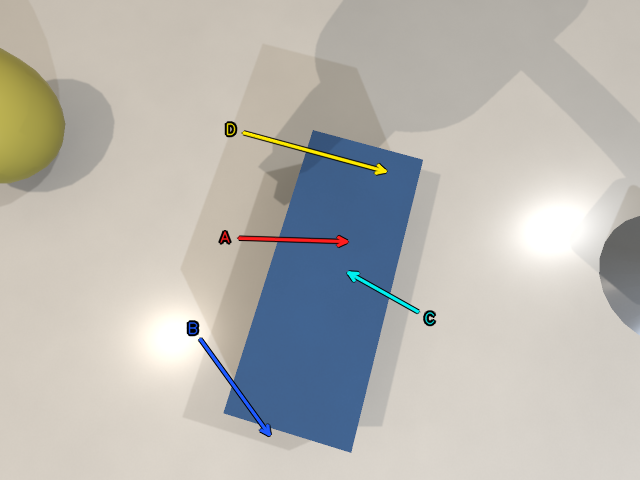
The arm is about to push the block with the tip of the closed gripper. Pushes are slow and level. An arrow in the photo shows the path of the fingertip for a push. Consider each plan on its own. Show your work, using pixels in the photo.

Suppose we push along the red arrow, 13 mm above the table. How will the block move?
Center of mass: [329, 281]
Path: [239, 238] to [346, 241]
Looking along the push, its line passes 21 mm left of the center of mass.
Pushing on the left turns it clockwise.
Answer: It slides, and turns clockwise by about 25° (seen from above).

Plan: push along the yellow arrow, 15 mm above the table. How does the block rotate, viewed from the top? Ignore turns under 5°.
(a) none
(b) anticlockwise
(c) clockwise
Center of mass: [329, 281]
Path: [244, 132] to [384, 171]
Looking along the push, its line passes 65 mm left of the center of mass.
Pushing on the left turns it clockwise.
Answer: c
